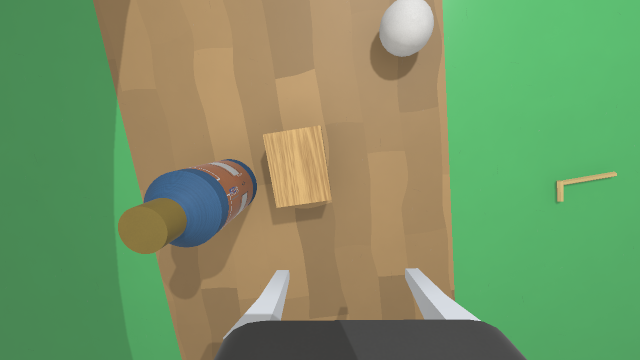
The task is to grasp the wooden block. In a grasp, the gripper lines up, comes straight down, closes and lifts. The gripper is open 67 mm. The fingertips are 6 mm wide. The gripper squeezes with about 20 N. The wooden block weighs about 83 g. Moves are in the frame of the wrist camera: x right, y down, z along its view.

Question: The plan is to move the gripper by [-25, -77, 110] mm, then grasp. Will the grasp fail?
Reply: Yes

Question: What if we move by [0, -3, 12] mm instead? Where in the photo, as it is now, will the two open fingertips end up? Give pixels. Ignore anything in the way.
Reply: [291, 262] and [398, 261]

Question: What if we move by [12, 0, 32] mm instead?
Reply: [312, 257] and [407, 256]
